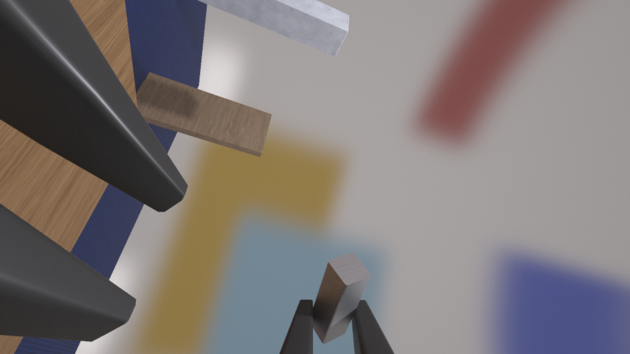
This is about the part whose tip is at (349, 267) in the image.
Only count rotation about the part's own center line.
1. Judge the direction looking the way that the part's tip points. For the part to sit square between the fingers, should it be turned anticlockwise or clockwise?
anticlockwise

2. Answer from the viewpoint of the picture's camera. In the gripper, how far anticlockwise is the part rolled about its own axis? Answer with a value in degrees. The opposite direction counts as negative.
31

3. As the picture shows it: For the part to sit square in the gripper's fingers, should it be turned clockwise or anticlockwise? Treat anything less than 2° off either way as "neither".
clockwise

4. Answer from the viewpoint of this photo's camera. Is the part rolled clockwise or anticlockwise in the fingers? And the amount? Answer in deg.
anticlockwise, 31°
